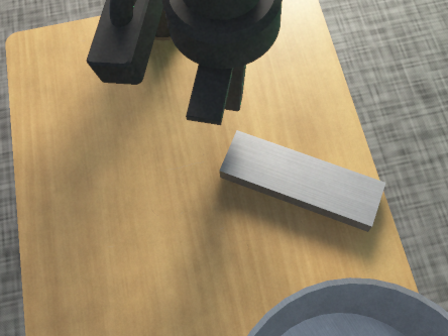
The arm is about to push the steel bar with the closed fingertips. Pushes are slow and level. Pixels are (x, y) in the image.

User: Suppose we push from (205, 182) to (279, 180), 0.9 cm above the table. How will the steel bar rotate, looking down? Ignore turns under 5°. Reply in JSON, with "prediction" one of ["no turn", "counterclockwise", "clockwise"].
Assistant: {"prediction": "clockwise"}
